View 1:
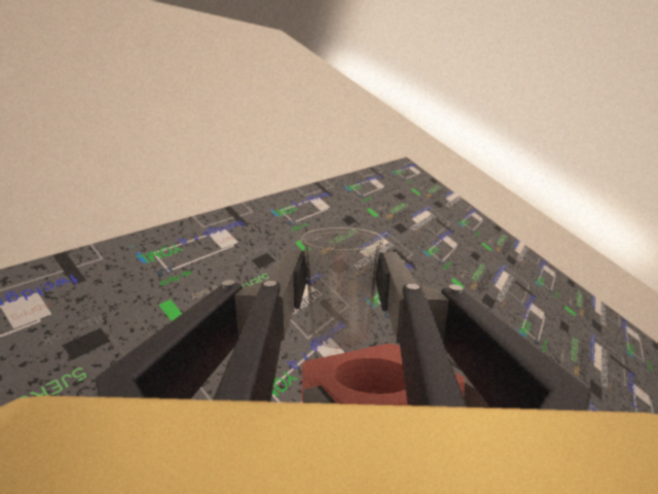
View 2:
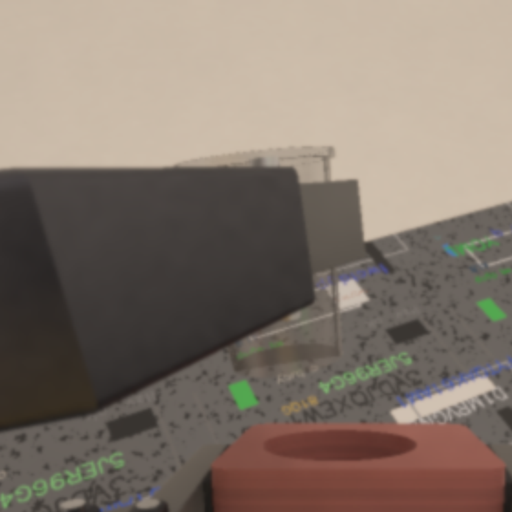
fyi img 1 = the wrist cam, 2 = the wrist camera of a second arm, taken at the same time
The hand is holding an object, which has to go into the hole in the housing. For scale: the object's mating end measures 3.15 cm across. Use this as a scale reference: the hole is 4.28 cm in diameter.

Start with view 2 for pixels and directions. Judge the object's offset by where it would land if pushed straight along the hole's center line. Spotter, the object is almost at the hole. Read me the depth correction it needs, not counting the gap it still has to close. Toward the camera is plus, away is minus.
+11.7 mm
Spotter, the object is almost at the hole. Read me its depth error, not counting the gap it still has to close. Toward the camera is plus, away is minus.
-11.7 mm
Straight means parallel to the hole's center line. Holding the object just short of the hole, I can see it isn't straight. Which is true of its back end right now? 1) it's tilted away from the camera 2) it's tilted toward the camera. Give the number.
2
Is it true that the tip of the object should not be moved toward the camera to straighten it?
No
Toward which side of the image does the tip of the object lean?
Right
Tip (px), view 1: (340, 332)
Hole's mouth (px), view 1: (374, 373)
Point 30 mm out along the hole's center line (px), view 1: (374, 318)
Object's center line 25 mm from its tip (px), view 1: (341, 289)
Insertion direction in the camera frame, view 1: [-0.01, 1.00, 0.06]
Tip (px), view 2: (288, 360)
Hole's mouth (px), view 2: (339, 443)
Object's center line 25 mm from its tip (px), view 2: (273, 271)
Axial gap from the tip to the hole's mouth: 0.0222 m
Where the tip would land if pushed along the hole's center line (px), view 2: (290, 436)
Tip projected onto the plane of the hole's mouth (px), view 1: (340, 372)
